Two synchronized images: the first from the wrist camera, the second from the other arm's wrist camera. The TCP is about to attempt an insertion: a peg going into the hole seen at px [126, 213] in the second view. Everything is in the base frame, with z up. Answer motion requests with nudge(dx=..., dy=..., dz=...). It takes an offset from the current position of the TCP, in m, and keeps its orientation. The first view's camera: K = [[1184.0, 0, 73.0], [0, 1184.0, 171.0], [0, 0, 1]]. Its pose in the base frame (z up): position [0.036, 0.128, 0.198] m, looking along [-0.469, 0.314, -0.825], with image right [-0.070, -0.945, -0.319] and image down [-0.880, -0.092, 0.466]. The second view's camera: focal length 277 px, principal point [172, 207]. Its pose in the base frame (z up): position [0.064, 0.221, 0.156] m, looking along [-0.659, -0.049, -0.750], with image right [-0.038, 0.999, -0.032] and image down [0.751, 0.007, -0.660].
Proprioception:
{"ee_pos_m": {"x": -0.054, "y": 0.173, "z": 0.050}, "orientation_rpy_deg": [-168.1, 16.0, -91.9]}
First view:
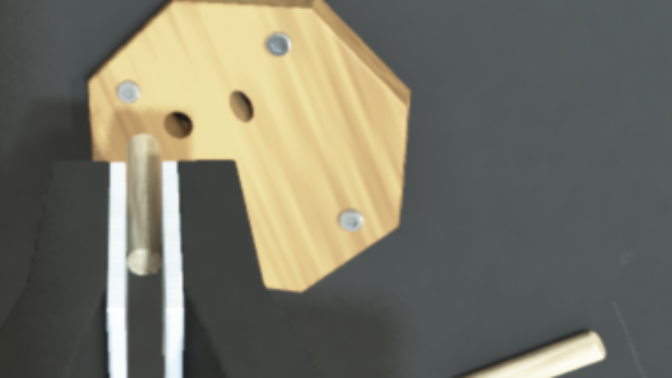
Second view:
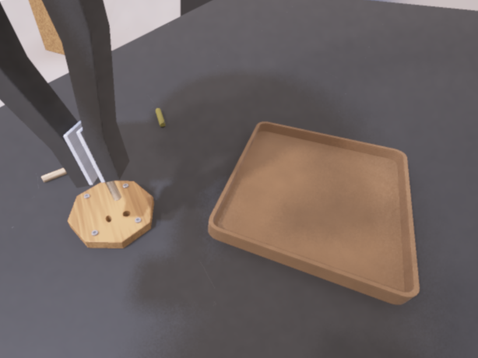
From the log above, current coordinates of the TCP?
{"x": -0.054, "y": 0.173, "z": 0.050}

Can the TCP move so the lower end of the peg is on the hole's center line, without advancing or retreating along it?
nudge(dx=-0.008, dy=0.000, dz=0.000)
